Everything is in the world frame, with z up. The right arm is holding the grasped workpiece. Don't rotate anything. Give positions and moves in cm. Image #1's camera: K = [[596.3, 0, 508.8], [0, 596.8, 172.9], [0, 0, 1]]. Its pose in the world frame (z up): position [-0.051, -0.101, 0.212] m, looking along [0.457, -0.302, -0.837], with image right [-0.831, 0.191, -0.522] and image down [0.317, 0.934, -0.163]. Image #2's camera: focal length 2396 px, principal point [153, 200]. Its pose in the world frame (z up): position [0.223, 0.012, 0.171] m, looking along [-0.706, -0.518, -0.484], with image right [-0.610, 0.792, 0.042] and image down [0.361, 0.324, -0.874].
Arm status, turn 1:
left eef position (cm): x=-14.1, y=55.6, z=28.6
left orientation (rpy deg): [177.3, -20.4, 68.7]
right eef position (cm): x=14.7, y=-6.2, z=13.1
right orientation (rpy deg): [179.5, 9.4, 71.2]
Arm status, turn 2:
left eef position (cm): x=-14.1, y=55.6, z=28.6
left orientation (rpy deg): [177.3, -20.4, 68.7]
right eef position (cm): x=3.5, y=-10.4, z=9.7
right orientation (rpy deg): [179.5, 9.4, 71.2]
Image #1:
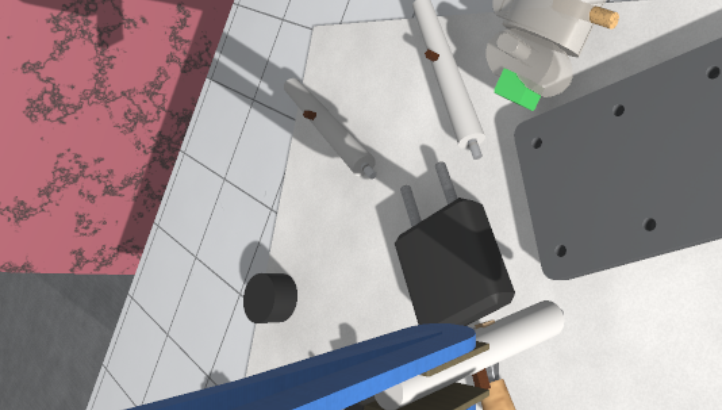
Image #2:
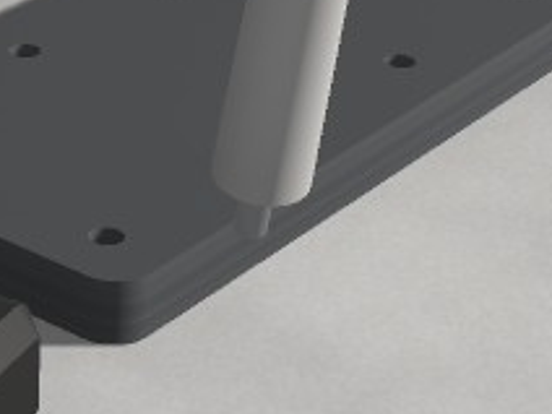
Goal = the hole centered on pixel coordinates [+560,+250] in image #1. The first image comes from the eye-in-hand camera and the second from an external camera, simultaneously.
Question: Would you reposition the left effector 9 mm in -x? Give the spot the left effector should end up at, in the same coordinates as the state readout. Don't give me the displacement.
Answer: x=-15.0, y=55.6, z=28.6
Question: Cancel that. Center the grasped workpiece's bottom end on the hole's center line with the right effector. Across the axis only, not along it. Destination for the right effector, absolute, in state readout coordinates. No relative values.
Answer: x=3.4, y=-12.4, z=9.7
